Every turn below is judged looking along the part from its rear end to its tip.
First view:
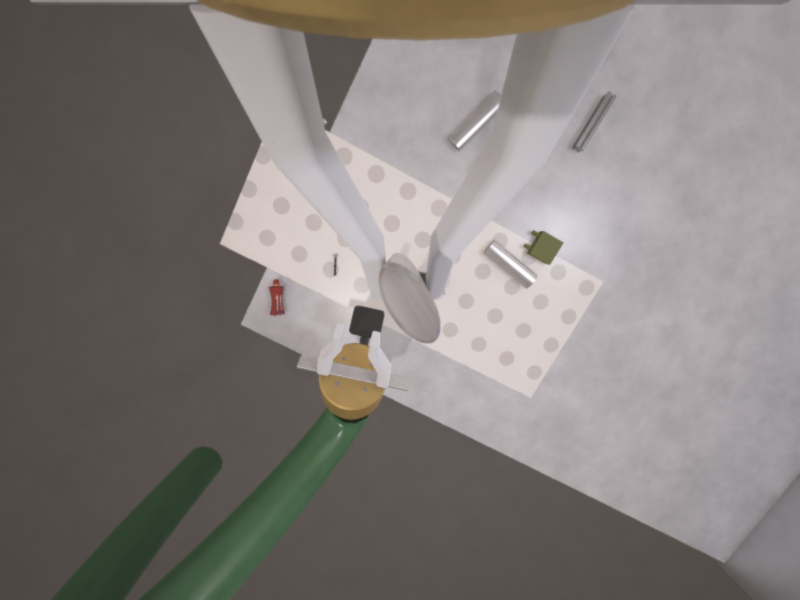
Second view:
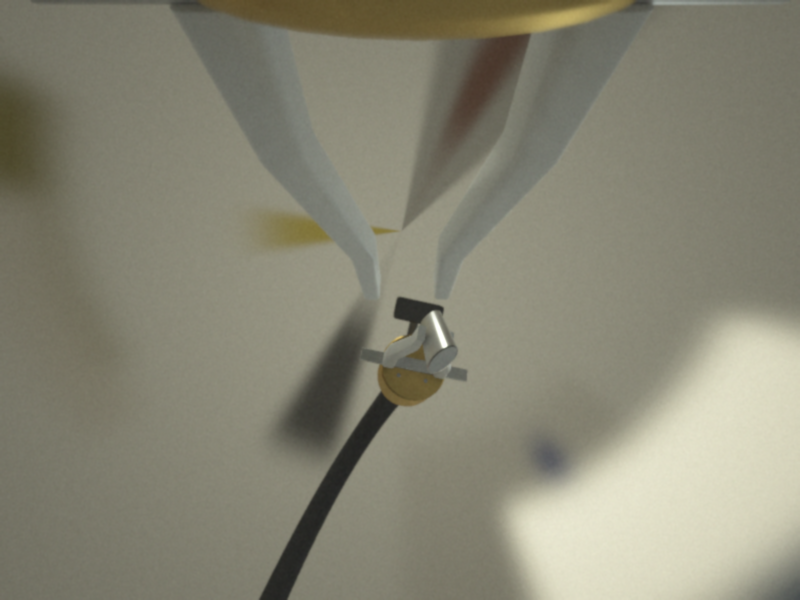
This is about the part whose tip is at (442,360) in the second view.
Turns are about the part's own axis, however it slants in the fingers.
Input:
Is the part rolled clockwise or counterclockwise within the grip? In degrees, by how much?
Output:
31 degrees counterclockwise
